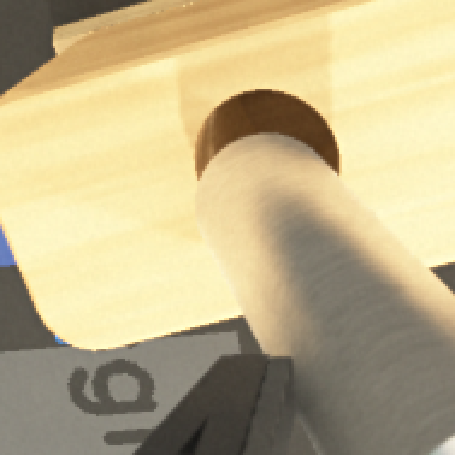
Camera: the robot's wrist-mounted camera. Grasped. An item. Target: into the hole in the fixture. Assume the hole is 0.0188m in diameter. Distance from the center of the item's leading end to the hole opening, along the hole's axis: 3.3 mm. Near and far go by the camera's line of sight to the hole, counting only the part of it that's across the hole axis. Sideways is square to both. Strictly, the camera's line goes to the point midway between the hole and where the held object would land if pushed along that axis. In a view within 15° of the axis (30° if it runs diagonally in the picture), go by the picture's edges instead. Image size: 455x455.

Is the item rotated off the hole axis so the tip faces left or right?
left
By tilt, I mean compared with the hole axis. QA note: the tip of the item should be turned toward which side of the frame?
Right
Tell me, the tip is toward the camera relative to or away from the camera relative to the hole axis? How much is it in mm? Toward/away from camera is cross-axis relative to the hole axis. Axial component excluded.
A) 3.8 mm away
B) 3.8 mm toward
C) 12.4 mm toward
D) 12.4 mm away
A
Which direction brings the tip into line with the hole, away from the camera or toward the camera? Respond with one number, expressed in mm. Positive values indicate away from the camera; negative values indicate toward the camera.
-3.8
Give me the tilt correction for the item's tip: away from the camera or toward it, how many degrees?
Toward the camera, 8.1°
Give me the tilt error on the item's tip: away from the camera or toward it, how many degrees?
Away from the camera, 8.1°
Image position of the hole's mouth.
[267, 162]
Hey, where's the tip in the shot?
[263, 200]
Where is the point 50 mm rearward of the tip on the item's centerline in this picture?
[367, 343]
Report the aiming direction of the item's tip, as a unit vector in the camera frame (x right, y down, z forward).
[-0.31, -0.40, 0.86]
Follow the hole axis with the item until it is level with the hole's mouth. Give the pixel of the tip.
[266, 193]
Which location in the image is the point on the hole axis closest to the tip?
[264, 169]
